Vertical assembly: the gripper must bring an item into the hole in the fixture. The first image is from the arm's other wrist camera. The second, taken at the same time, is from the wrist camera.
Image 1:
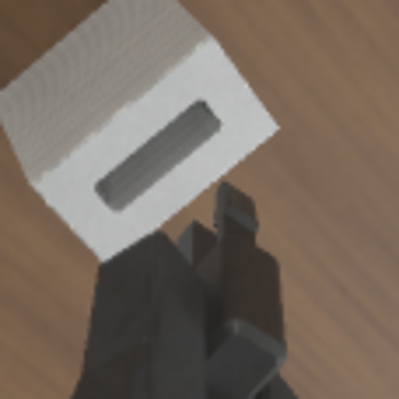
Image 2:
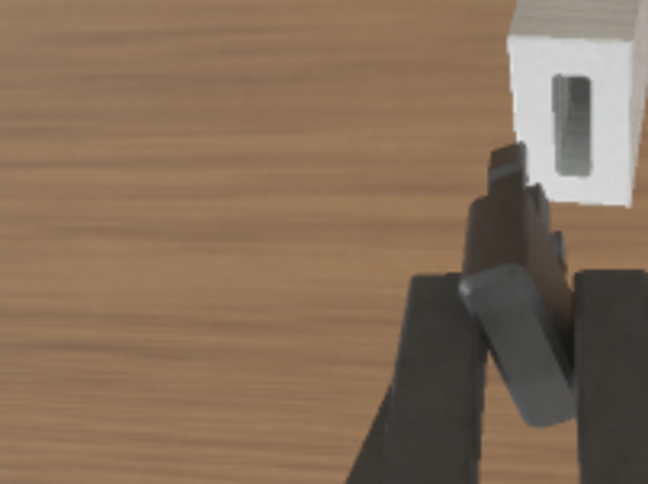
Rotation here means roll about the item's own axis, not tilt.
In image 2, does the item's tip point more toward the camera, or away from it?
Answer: away
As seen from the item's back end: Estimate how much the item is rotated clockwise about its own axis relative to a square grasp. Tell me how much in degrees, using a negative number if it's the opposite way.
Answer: -19.1
